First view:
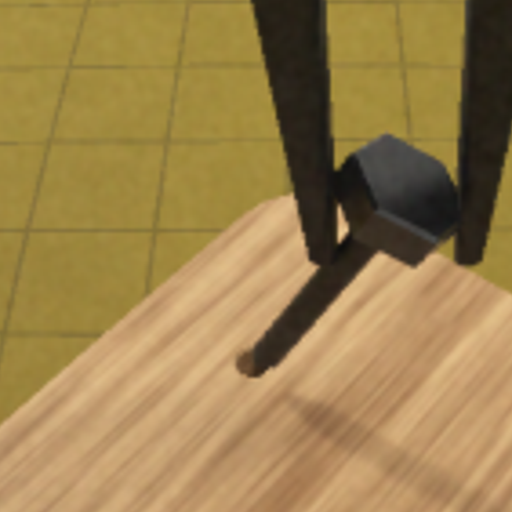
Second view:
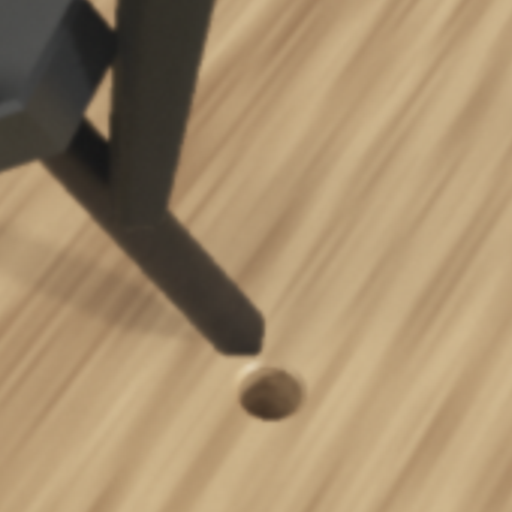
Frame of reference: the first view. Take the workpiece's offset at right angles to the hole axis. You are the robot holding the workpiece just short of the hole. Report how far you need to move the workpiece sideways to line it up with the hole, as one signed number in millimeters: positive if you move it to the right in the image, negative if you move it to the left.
-1 mm
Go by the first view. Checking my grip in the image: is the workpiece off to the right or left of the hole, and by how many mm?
Right, 1 mm
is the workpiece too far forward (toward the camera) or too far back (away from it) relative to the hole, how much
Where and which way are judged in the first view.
too far forward, 2 mm
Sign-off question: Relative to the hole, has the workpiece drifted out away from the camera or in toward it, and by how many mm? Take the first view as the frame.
In toward the camera, 2 mm
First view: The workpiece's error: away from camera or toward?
Toward the camera.
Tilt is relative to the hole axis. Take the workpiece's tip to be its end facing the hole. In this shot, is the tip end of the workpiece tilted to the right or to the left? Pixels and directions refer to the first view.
It's tilted to the left.
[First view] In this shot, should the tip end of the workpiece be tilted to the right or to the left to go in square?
It should be tilted to the right.
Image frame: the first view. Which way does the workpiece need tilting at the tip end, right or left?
Right
